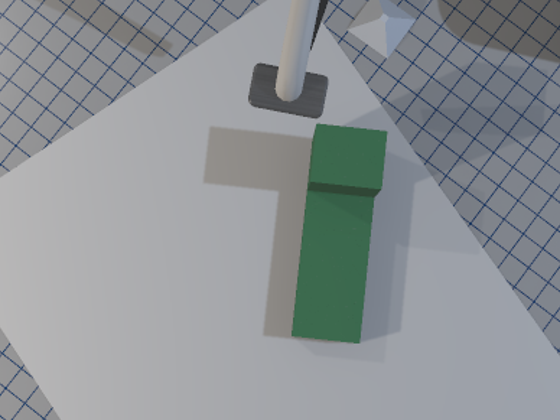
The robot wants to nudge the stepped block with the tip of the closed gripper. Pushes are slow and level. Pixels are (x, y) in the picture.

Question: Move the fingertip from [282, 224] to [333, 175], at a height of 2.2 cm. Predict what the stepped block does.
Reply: It slides, and turns clockwise by about 30° (seen from above).
